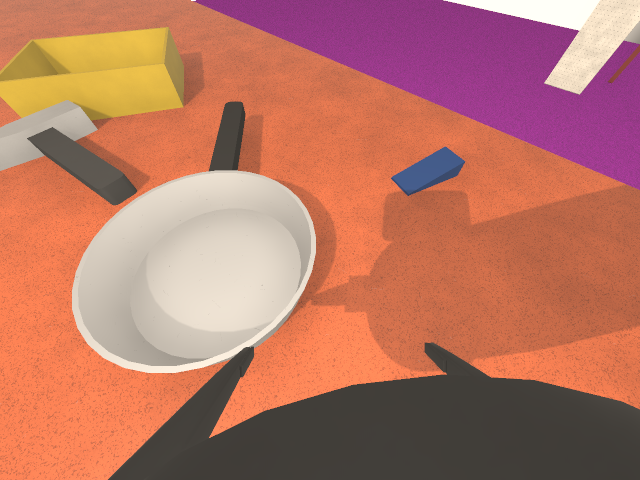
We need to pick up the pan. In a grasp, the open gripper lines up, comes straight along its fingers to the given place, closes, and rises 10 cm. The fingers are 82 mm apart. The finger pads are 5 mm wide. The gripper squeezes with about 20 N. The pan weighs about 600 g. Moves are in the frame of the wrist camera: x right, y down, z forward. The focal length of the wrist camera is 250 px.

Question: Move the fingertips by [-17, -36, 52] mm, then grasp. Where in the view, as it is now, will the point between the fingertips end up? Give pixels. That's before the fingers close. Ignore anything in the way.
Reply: [308, 264]

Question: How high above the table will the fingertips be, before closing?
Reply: 44 mm

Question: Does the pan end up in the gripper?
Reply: No.
